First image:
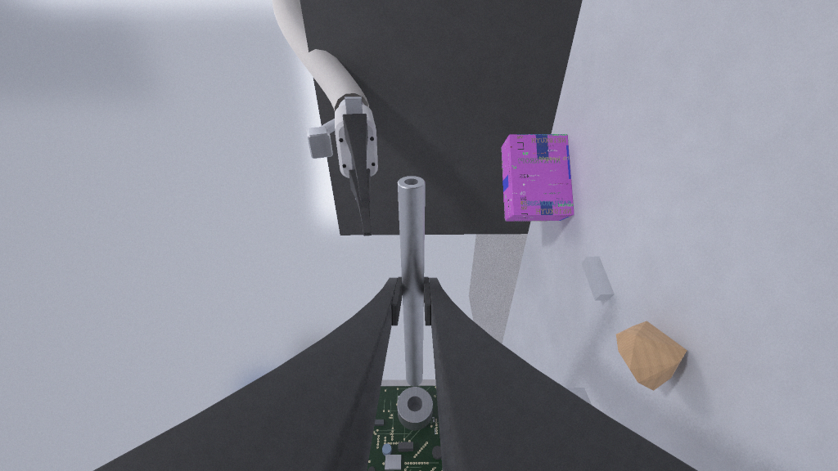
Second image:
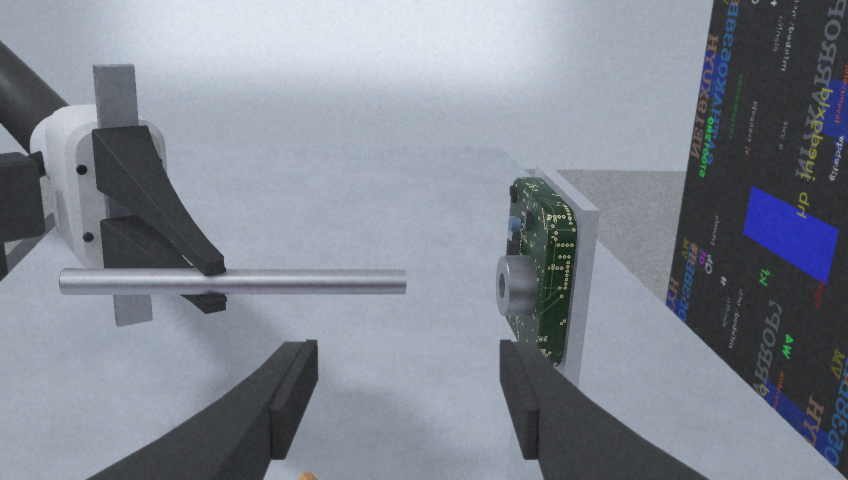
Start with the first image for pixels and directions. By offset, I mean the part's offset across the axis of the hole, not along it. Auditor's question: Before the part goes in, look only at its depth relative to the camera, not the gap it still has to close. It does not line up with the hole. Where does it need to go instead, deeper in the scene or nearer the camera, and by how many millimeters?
Deeper in the scene, 4 mm
